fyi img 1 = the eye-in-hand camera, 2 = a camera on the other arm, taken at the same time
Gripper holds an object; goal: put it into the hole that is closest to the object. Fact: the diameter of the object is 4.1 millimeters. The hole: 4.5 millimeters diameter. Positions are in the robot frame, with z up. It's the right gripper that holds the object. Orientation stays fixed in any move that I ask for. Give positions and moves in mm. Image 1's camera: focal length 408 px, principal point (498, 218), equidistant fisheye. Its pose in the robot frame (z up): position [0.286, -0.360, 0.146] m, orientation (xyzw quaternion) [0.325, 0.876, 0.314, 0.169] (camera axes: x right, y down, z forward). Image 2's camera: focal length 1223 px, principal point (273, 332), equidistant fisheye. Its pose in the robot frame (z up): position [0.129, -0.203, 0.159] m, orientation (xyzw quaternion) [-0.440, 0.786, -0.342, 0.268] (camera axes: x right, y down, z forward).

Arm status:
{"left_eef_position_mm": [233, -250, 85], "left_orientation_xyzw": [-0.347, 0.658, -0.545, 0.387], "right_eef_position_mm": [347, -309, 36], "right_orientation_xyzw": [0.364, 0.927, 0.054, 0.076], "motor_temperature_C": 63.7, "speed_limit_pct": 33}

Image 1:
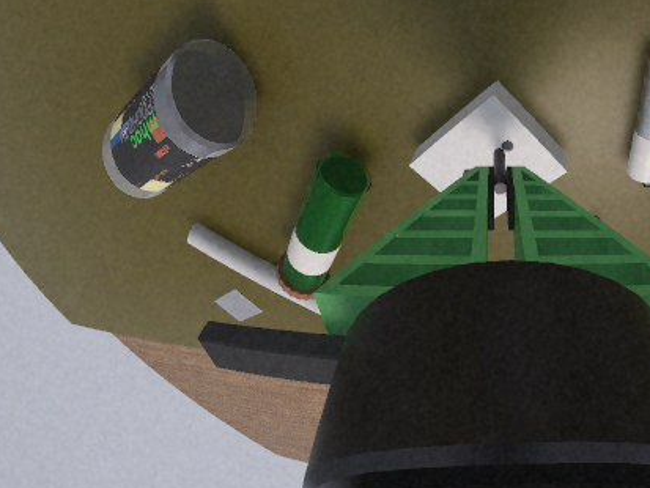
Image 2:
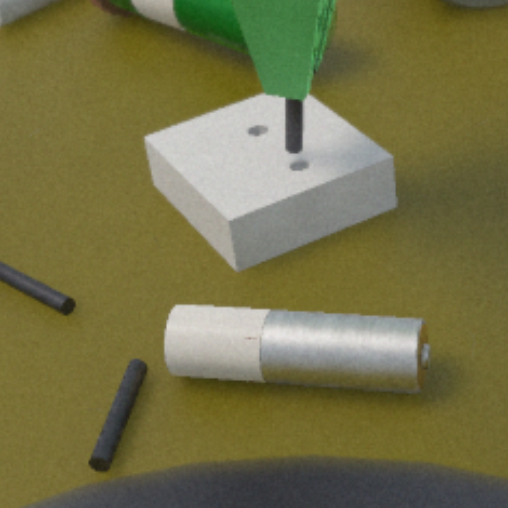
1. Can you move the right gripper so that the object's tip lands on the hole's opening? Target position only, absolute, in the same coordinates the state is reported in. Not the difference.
[344, -308, 33]

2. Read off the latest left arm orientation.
[-0.347, 0.658, -0.545, 0.387]
